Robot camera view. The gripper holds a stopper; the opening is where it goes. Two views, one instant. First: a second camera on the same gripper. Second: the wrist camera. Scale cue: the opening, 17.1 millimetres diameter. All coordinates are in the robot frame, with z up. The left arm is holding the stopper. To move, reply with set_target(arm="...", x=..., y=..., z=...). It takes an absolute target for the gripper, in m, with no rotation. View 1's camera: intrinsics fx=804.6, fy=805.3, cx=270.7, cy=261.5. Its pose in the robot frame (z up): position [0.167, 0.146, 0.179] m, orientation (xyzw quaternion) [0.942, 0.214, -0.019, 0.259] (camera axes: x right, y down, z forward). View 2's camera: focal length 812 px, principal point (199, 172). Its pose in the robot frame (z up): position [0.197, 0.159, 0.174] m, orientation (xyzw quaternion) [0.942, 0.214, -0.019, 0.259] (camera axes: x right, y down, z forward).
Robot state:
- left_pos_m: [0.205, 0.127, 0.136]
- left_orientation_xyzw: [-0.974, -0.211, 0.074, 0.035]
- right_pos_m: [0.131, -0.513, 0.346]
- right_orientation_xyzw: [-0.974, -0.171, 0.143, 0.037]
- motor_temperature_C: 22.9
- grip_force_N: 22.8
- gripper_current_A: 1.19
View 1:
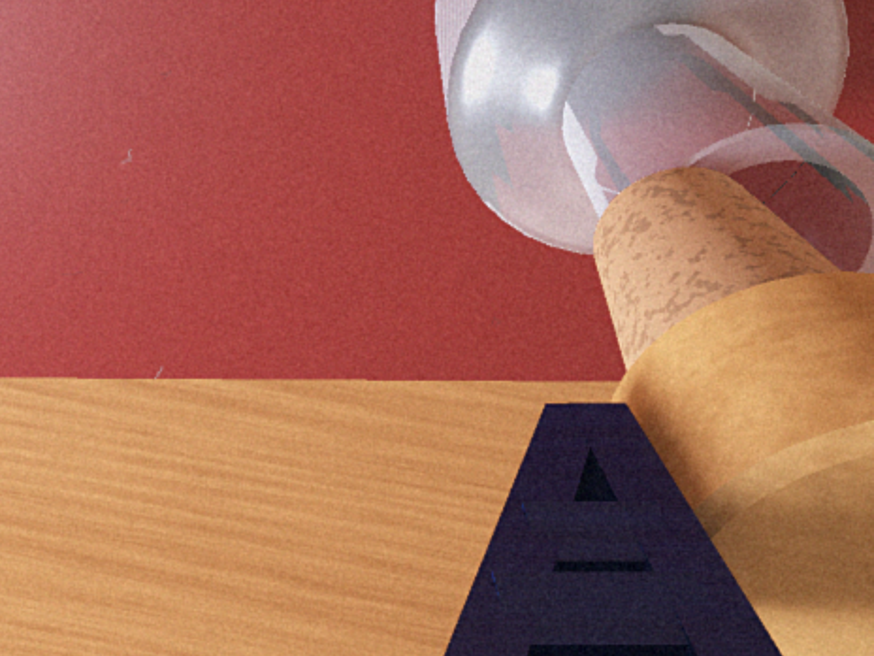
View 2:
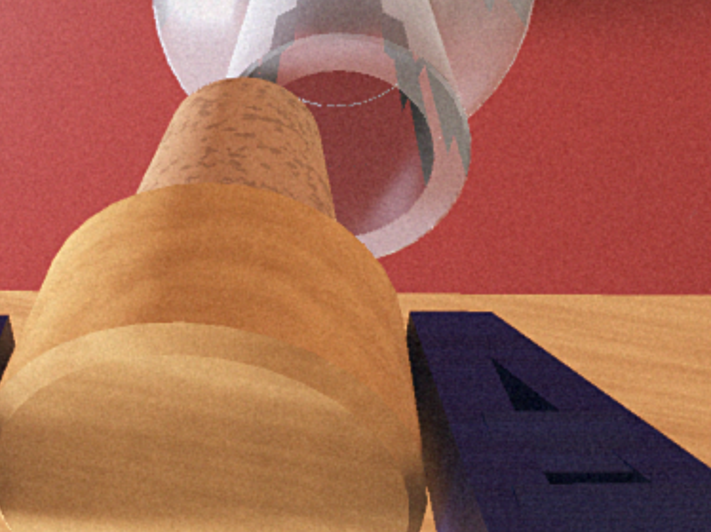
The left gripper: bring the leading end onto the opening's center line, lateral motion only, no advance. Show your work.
Now at [0.205, 0.127, 0.136]
Move by [0.008, 0.003, 0.000]
x: 0.205 + 0.008 = 0.213
y: 0.127 + 0.003 = 0.130
z: 0.136 + 0.000 = 0.136
Answer: set_target(arm="left", x=0.213, y=0.130, z=0.136)

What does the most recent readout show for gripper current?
1.19 A
